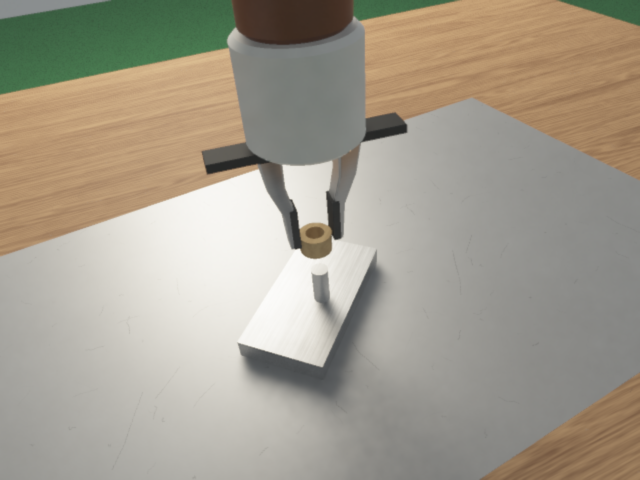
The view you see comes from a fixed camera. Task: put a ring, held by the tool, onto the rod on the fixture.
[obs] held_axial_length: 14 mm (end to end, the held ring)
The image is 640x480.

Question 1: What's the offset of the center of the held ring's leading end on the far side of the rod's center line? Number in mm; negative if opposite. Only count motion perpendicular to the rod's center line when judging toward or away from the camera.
3.9

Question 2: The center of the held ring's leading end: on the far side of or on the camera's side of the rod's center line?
far side

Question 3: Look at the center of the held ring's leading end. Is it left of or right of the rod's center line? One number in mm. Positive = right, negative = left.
-0.8

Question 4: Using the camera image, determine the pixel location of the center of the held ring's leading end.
(316, 248)

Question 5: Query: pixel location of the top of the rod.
(319, 269)

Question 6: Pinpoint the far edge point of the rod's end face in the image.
(318, 263)

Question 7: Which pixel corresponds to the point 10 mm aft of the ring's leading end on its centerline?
(315, 237)

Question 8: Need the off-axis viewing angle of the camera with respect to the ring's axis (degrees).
49 deg

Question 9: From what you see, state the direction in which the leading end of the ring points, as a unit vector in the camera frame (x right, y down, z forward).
[0.07, 0.76, 0.64]

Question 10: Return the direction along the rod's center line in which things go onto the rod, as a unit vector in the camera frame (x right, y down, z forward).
[0.07, 0.76, 0.64]

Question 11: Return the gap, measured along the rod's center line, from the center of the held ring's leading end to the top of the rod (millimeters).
15.4 mm

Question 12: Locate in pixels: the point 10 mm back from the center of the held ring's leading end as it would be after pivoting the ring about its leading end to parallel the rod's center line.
(315, 237)

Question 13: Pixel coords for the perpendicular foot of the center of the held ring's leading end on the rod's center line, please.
(317, 252)

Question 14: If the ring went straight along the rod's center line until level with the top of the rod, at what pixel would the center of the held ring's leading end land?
(317, 265)
